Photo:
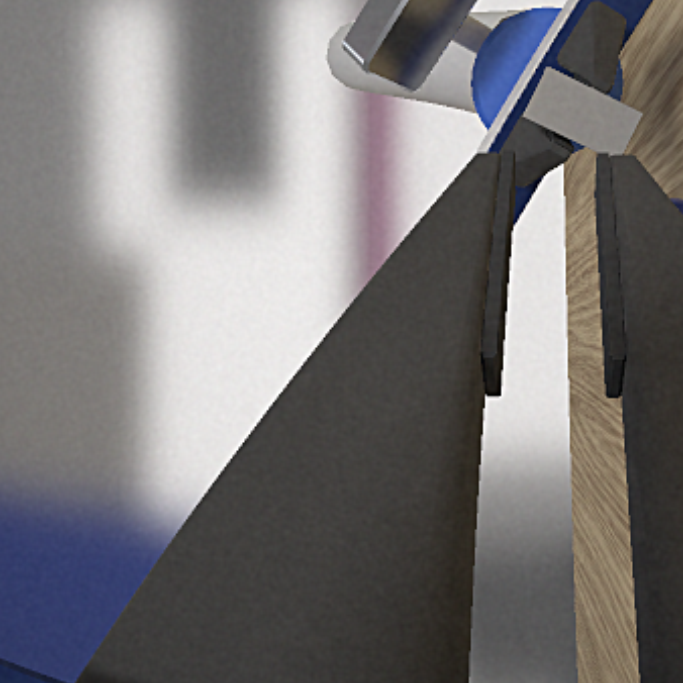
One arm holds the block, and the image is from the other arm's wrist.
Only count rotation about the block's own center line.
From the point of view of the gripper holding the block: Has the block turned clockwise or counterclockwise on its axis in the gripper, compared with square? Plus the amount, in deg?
Clockwise, 5°

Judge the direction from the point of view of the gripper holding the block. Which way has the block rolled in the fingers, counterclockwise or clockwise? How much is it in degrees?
Clockwise, 5°
